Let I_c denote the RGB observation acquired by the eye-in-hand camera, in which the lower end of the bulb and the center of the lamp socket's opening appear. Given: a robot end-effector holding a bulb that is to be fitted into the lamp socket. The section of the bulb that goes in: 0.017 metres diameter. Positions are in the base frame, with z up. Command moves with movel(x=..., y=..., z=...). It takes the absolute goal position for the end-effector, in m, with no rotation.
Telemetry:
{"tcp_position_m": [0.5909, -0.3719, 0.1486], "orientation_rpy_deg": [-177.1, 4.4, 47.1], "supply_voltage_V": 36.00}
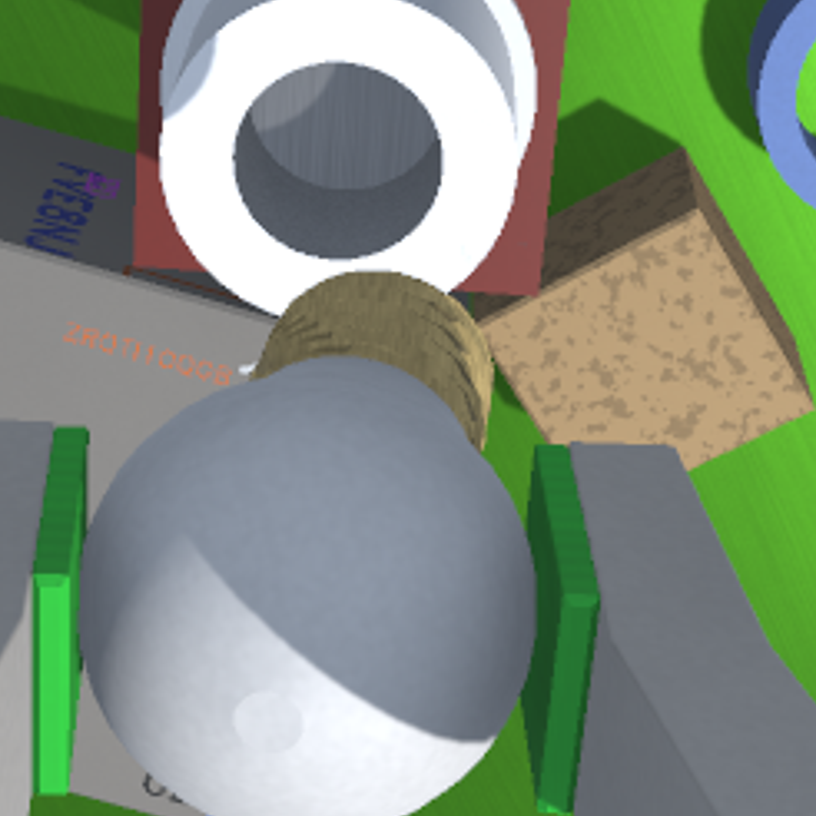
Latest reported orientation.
[-177.1, 4.4, 47.1]
